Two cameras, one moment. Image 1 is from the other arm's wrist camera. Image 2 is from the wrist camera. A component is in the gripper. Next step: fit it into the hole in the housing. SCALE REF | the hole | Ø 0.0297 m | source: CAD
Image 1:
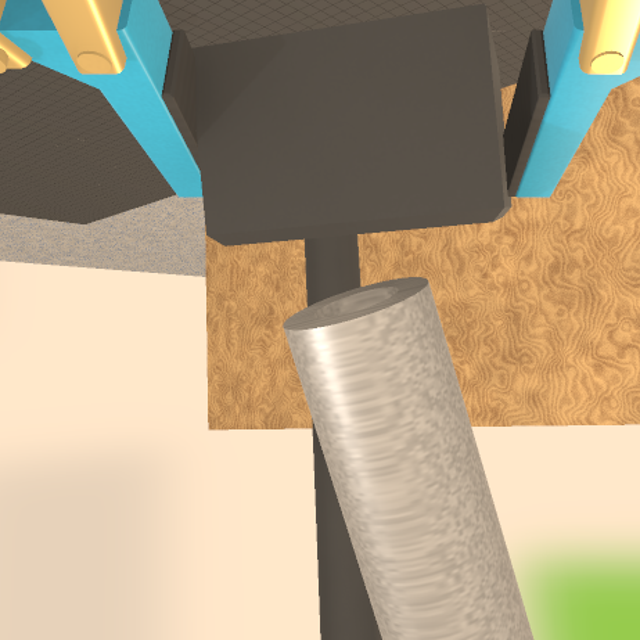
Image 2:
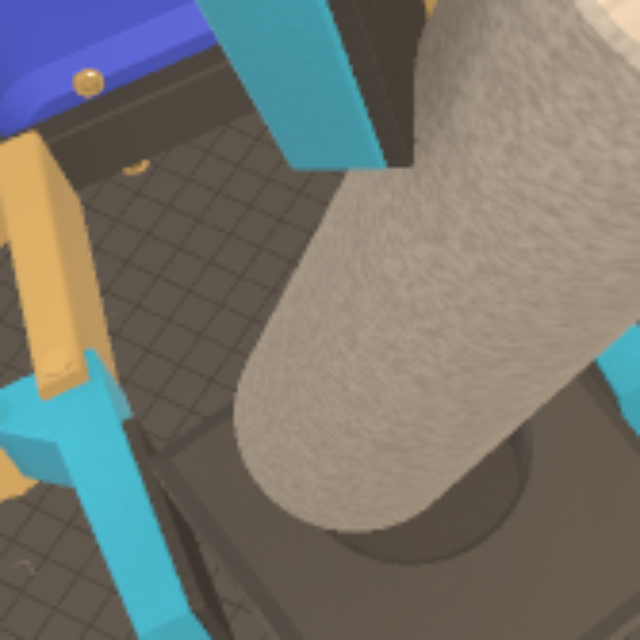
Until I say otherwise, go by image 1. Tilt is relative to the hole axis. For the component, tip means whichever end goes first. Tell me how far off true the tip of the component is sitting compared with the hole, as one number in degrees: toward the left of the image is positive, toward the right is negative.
11°
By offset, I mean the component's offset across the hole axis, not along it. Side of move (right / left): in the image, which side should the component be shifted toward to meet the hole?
Right
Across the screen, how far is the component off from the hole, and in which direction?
6.4 mm to the left
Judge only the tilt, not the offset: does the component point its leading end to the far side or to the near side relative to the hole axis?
near side
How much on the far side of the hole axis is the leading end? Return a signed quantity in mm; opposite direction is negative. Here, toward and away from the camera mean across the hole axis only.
-3.9
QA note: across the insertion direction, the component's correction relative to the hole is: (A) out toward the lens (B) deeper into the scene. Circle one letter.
B
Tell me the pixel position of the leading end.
[356, 301]
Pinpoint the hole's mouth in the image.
[381, 230]
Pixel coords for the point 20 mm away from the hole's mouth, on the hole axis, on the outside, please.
[390, 329]
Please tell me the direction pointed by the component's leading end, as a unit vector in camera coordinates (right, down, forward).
[-0.28, -0.95, -0.09]
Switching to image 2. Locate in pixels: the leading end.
[354, 415]
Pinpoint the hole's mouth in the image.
[413, 447]
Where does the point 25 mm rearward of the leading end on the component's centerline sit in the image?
[395, 362]
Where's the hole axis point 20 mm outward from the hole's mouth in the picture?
[414, 410]
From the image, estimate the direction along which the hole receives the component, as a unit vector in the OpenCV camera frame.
[-0.16, 0.33, 0.93]
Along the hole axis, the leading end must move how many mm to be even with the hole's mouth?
13.3 mm
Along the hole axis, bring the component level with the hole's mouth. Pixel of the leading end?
[356, 440]
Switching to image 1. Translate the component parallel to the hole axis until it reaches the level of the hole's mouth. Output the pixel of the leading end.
[349, 233]
